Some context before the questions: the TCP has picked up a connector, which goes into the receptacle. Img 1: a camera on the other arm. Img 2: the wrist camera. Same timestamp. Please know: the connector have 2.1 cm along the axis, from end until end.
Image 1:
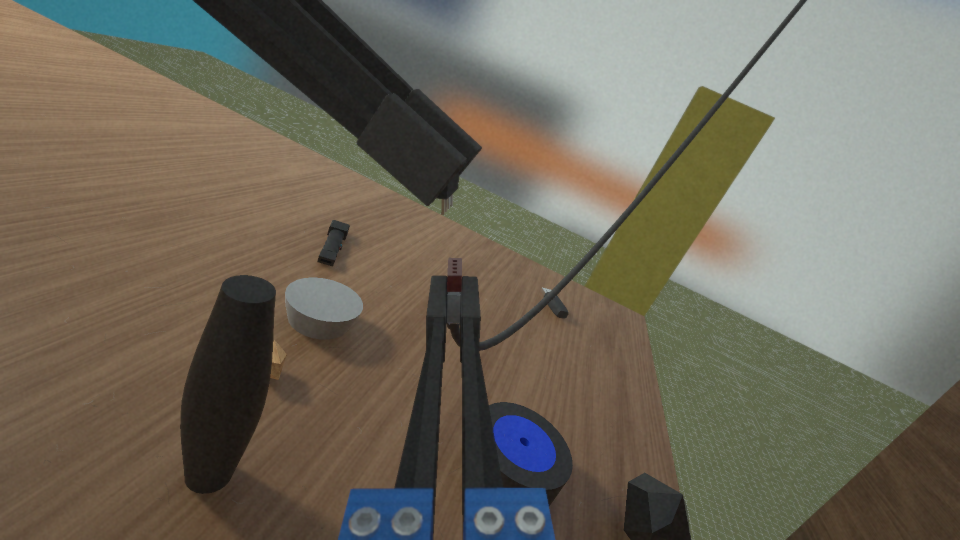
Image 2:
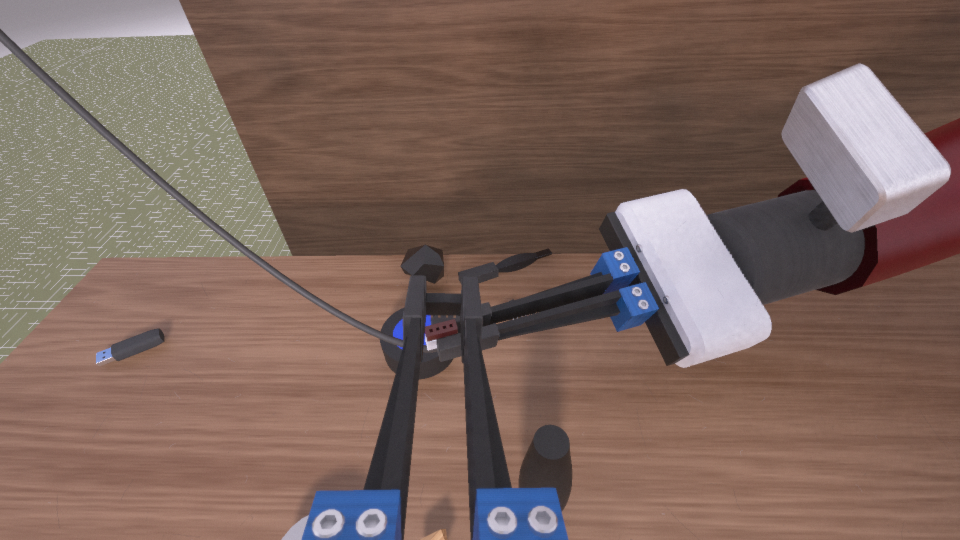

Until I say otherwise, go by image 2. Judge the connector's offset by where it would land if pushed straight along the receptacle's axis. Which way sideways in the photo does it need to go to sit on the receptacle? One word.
left

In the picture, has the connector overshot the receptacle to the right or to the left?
It has overshot to the right.

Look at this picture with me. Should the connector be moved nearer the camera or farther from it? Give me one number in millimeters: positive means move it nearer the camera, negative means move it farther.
-3.4 mm

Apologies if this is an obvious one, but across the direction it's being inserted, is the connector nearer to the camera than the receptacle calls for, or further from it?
nearer

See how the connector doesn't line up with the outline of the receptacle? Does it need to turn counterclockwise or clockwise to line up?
counterclockwise

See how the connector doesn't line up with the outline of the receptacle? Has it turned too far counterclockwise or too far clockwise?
clockwise
